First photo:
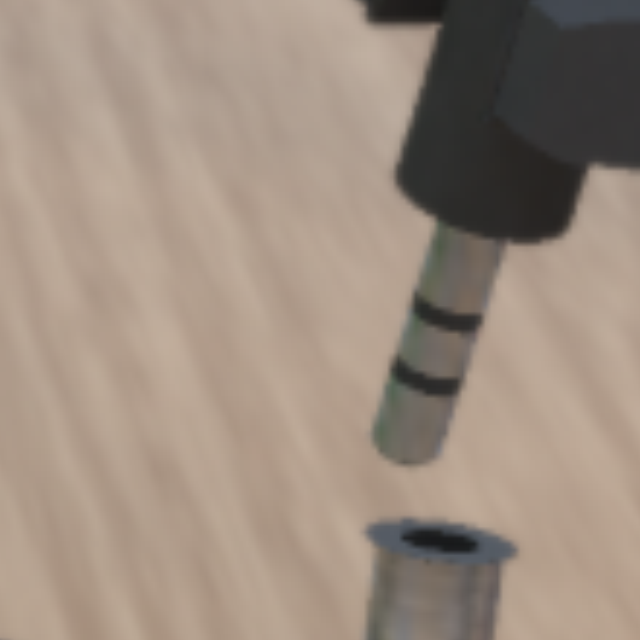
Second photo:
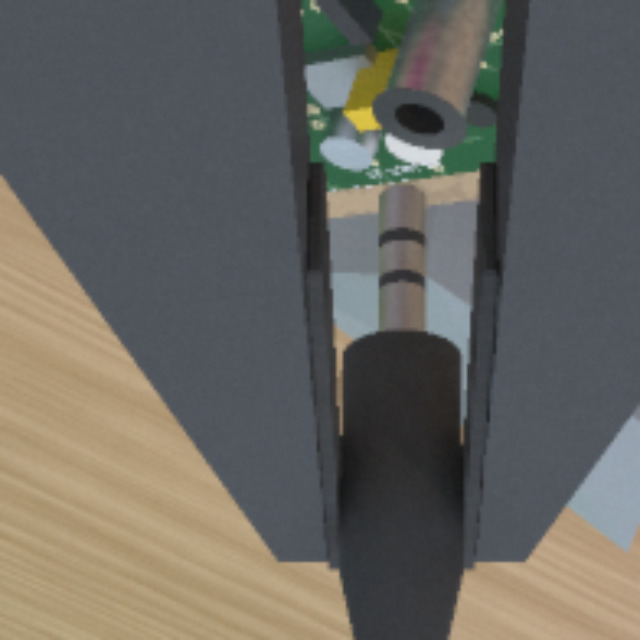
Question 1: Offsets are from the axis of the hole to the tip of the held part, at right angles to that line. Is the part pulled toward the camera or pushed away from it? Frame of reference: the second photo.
pushed
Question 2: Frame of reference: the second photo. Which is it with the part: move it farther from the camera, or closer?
Move it closer to the camera, 3.0 mm.
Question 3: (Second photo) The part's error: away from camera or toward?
Away from the camera.
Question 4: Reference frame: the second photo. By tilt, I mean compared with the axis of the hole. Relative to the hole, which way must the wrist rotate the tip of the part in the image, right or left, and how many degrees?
Right, 15 degrees
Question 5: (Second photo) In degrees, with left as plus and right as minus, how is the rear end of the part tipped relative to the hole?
-15°
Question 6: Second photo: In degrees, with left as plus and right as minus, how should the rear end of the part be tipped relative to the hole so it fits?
+15°
